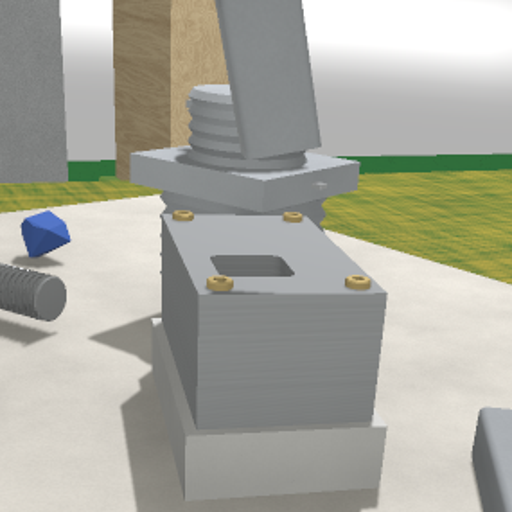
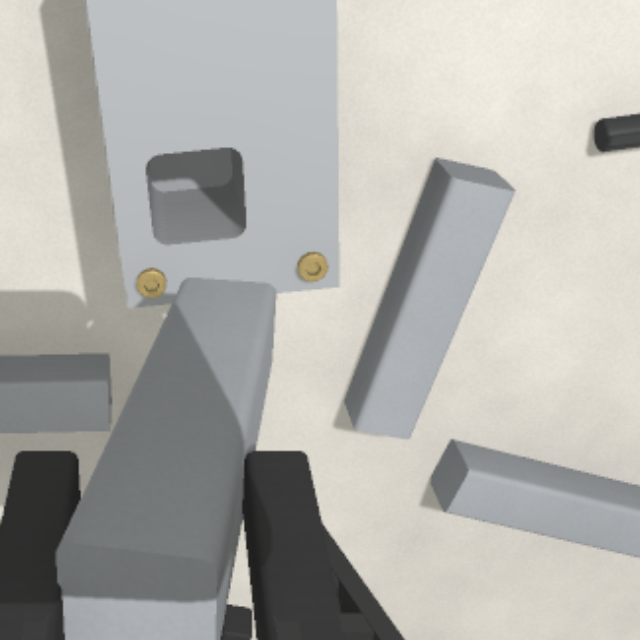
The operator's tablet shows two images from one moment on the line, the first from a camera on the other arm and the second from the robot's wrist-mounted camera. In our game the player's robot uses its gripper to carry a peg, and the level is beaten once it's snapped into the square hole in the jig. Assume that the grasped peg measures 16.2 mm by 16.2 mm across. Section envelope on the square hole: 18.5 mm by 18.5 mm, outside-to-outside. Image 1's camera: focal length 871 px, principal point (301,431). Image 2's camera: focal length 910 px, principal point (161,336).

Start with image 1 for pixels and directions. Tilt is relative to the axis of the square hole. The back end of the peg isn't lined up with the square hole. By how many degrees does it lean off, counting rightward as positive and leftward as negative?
-13°
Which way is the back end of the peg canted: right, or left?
It's canted left.
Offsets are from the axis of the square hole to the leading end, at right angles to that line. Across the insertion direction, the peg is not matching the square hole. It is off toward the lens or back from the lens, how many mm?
Toward the lens, 12 mm.
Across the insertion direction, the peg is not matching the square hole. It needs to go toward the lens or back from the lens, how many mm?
Back from the lens, 12 mm.
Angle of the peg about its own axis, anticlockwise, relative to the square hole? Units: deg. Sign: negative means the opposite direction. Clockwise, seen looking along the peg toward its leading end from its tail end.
-6
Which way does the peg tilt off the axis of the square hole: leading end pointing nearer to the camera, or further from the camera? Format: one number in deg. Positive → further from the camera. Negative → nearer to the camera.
-2
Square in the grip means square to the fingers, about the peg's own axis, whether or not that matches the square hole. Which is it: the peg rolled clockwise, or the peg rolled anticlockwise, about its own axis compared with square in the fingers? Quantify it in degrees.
0°
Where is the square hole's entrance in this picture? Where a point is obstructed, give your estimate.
(251,265)
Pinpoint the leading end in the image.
(280,149)
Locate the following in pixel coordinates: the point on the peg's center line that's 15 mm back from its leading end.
(268,75)
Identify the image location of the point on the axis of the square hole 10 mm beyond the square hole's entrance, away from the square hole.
(253,224)
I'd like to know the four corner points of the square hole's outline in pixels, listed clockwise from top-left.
(208,255), (280,255), (297,276), (220,277)
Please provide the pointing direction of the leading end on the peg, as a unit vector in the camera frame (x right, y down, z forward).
[0.15, 0.90, 0.42]
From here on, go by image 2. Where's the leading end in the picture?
(226,324)
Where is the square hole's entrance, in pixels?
(196,197)
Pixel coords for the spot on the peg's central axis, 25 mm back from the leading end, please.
(205,393)
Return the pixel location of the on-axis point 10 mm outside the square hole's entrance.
(200,216)
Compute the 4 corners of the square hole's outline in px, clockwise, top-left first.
(144,156), (241,145), (247,236), (154,246)
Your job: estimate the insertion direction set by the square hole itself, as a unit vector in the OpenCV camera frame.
[-0.02, -0.48, 0.88]
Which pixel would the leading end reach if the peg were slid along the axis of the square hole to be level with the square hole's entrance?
(214,255)
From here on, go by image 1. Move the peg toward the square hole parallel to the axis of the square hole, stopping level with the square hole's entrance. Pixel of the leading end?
(272,280)
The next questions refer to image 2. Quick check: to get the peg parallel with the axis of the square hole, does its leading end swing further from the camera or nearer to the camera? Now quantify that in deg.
5° nearer
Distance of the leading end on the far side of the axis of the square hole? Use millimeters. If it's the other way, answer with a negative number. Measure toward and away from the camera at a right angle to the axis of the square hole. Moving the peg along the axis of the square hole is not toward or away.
13
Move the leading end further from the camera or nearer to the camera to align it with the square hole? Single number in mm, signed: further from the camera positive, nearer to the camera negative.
-13
